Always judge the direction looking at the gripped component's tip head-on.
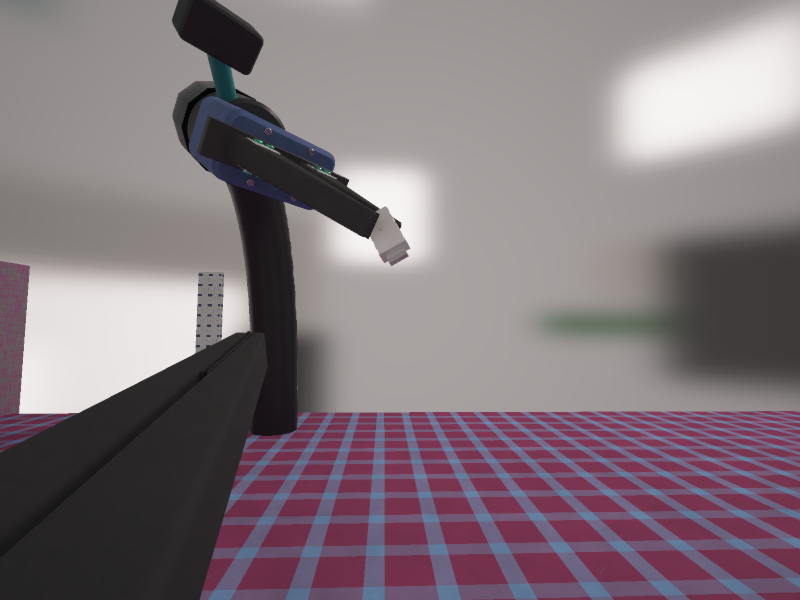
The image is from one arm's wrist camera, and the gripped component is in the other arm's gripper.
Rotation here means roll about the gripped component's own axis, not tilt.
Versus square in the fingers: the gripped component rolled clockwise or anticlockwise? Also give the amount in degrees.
Clockwise, 28°
